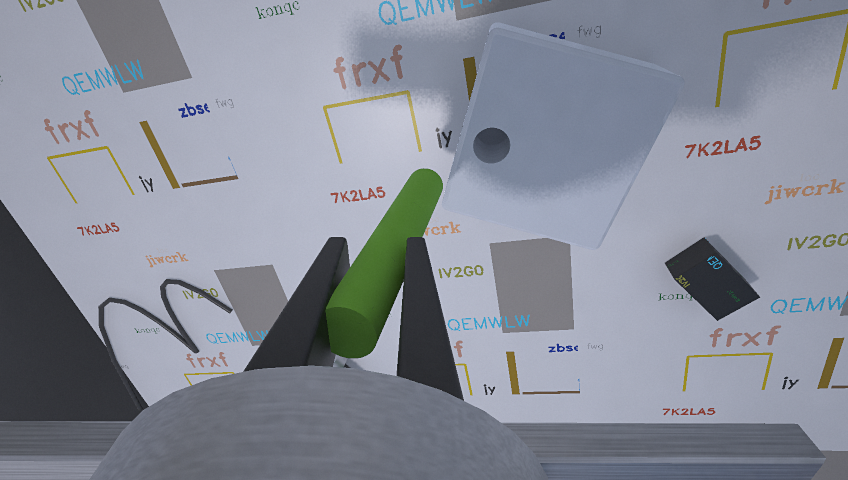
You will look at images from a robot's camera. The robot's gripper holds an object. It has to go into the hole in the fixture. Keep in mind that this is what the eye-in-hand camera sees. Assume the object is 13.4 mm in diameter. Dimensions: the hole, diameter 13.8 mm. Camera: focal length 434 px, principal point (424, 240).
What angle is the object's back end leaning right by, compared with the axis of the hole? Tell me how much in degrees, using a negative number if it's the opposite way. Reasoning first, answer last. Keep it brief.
Tip at (425, 185)
50 mm back along its center line: (391, 248)
If it were straight, that would be at (399, 254)
The difference has a component of 9.2 px left
At about 3.58 px/mm, that's 9.2 / 3.58 = 2.6 mm
Its back end leans asin(2.6 / 50) = 3° that way, so its tip points right
Final answer: -3
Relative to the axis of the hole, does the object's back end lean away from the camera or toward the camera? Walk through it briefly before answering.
If it were straight, the object would be seen about 24° from end-on
It's seen about 23° from end-on
Its back end leans 24 - 23 = 1° toward the camera, so its tip points away from the camera
Final answer: toward
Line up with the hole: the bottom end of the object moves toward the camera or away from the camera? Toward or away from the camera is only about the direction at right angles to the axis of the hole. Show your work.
Tip at (425, 185), hole at (491, 145)
Gap along the axis ≈ 9.1 mm
Pushed straight in, it lands at (428, 176)
Its miss has a component of 43.1 px away from the camera
Scale that way ≈ 2.49 px/mm
Offset = 43.1 / 2.49 = 17.3 mm
Final answer: toward
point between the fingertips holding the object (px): (378, 262)
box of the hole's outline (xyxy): [473, 127, 510, 163]
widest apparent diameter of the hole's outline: 37 px
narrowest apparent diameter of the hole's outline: 35 px
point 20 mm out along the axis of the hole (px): (490, 164)
